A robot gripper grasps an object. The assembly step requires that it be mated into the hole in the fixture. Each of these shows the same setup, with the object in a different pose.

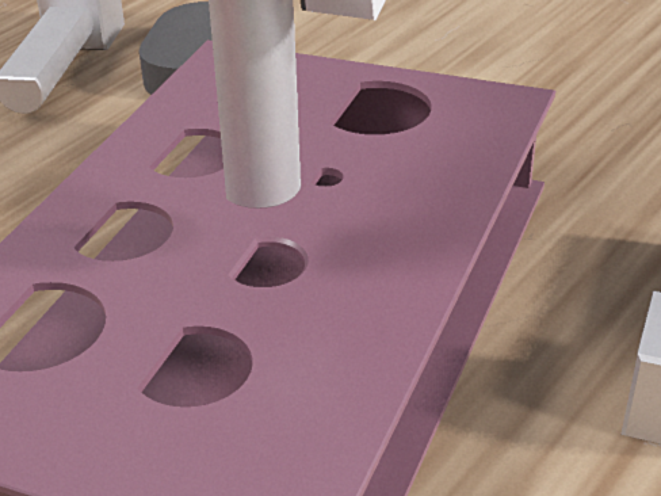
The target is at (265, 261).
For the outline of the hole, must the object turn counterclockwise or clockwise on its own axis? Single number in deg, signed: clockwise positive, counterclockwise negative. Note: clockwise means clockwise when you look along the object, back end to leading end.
0

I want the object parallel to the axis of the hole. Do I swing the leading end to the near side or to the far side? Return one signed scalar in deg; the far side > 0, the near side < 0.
0

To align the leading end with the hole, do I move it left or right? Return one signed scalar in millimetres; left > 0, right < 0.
0.0
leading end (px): (260, 187)
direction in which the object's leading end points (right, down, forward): [0.06, 0.77, 0.64]

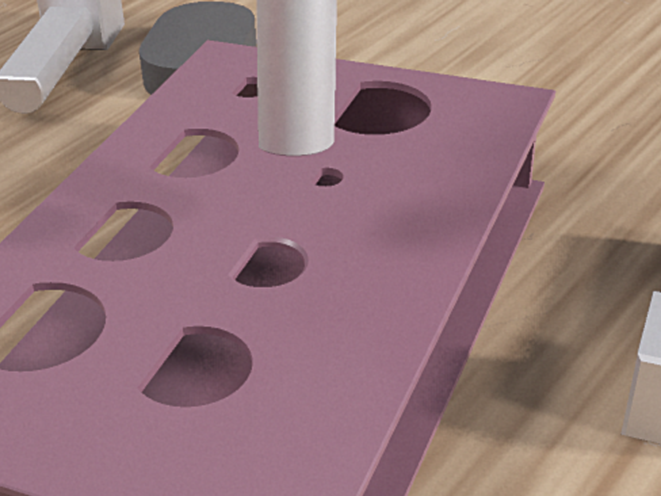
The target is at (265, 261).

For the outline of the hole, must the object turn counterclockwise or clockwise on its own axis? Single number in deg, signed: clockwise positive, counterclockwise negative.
-4

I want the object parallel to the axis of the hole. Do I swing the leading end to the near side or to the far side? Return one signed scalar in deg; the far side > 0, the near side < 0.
9

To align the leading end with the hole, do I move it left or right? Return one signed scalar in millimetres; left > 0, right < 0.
7.7
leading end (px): (293, 142)
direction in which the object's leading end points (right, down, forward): [0.02, 0.86, 0.51]

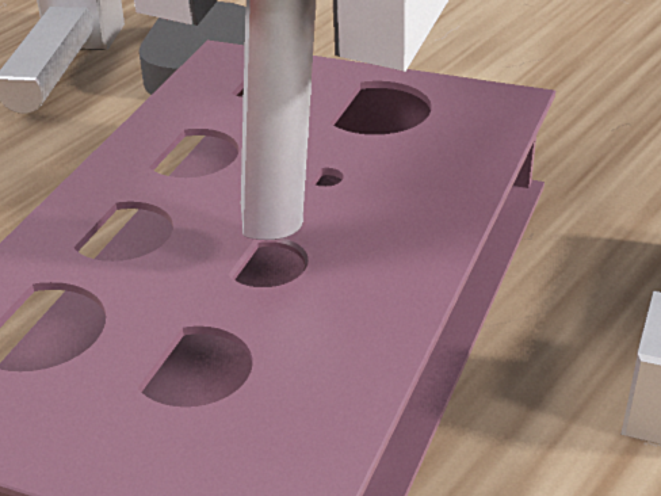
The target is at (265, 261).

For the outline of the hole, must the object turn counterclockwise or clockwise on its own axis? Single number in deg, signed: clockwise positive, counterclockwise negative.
27

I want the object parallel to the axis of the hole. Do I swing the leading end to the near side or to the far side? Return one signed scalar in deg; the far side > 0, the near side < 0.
3

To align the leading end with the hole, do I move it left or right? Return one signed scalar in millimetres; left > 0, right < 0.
0.2
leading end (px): (263, 221)
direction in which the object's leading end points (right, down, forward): [-0.03, 0.81, 0.59]

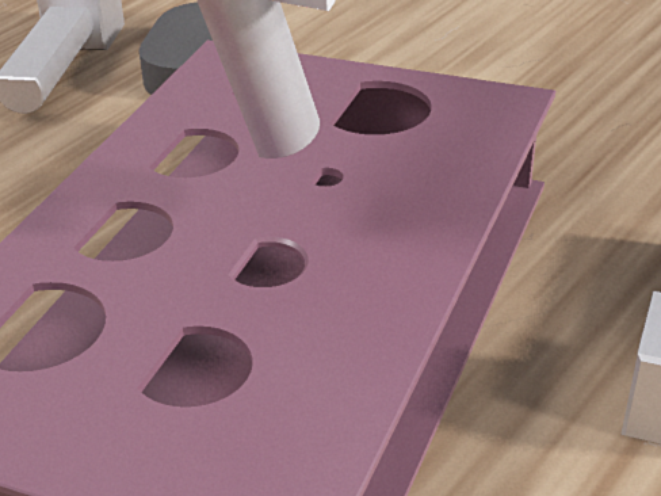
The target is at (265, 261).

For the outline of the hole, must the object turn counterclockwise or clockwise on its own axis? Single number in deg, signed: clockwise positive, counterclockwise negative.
19

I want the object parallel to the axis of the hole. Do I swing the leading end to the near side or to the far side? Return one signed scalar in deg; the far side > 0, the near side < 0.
-10

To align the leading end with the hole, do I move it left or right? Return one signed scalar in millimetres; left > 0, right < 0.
5.5
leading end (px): (282, 133)
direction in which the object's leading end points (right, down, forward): [0.29, 0.62, 0.73]

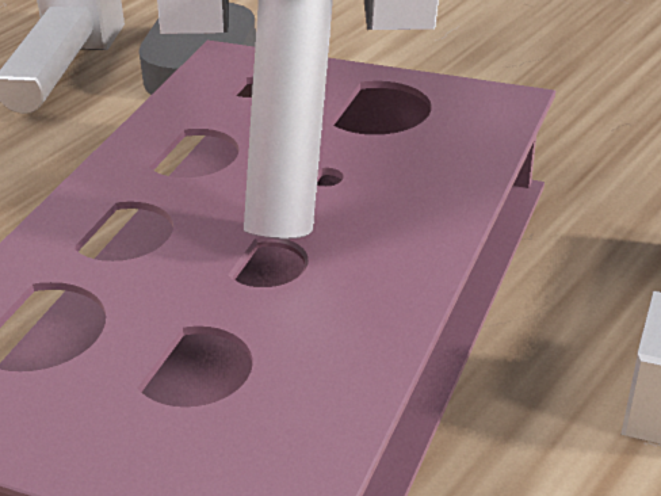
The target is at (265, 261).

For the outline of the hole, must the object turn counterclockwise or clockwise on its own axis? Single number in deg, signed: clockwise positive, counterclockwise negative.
3

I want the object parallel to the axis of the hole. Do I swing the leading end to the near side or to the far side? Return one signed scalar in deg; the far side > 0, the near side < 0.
18

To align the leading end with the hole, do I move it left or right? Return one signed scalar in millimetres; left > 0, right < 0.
2.6
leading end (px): (274, 228)
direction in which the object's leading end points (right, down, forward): [-0.07, 0.93, 0.37]

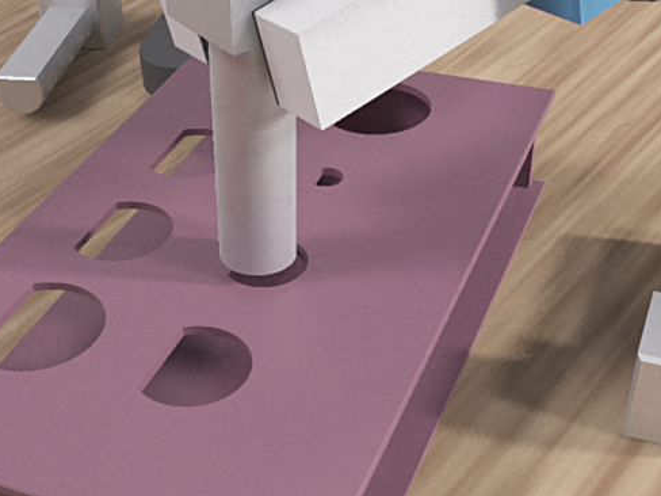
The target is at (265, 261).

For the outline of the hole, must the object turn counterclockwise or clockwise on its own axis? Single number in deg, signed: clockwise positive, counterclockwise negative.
-32

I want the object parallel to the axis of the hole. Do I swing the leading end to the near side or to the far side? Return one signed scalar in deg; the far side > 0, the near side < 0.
1

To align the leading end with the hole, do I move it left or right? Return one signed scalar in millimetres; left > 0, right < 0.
-1.6
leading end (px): (258, 254)
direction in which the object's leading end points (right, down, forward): [0.02, 0.79, 0.62]

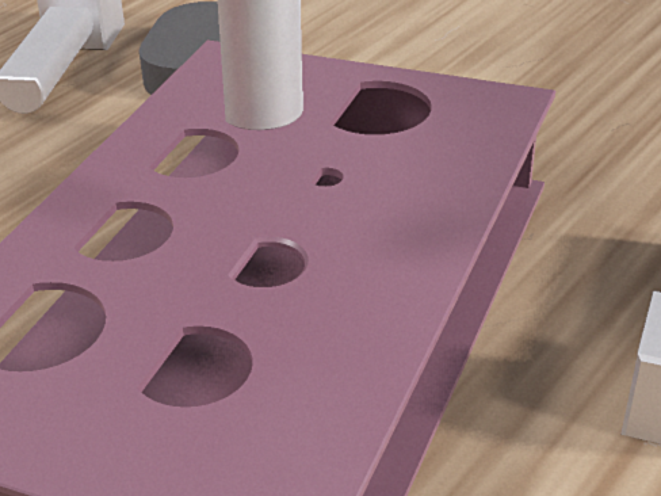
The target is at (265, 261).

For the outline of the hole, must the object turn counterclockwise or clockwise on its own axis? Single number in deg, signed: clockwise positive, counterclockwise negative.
0

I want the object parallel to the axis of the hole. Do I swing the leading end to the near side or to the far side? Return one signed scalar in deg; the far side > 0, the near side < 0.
3

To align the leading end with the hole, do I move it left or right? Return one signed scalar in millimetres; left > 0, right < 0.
1.2
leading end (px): (261, 112)
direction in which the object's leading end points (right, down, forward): [0.04, 0.80, 0.60]
